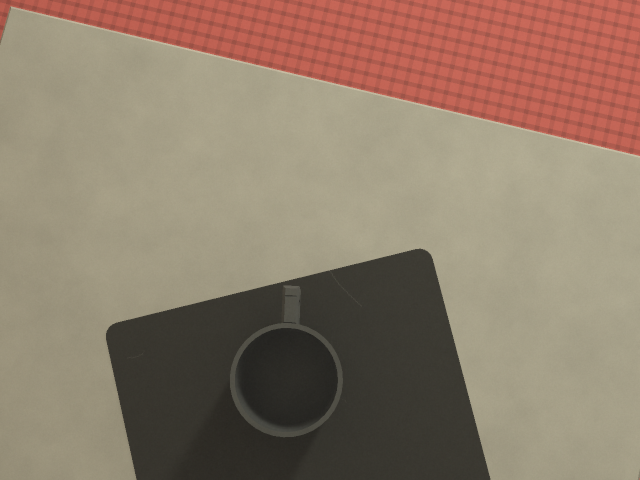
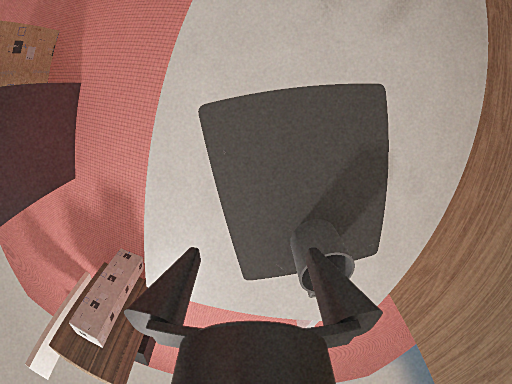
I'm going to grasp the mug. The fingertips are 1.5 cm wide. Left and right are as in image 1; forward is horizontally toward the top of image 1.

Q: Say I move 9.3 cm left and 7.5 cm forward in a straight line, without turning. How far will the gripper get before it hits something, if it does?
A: All the way
